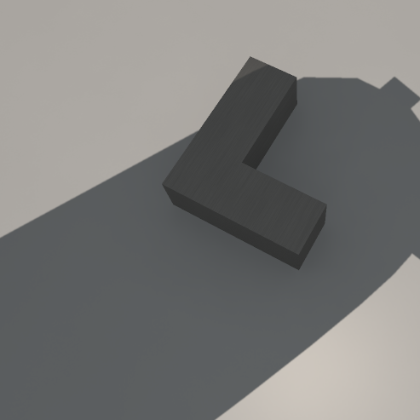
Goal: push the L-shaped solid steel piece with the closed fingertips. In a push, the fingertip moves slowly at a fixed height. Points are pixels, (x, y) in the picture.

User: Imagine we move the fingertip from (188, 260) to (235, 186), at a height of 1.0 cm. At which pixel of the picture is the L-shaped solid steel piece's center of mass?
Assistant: (247, 167)

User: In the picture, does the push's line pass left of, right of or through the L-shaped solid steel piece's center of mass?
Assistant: Through it

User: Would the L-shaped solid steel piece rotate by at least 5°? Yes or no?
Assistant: No
